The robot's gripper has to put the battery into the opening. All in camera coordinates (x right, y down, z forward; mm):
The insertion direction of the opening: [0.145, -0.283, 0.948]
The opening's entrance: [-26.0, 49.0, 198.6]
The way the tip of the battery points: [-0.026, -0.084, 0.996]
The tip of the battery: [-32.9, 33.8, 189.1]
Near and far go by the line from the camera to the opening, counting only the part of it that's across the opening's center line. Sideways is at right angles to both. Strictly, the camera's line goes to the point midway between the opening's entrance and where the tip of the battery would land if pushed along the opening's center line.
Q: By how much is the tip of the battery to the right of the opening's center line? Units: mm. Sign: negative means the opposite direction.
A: -13.8

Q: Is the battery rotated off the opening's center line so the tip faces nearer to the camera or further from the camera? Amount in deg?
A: 15° further

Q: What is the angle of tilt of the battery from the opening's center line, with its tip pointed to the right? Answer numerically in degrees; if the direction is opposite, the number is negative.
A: -2

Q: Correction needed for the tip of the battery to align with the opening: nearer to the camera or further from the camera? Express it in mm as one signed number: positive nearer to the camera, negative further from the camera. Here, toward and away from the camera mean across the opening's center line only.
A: -12.0
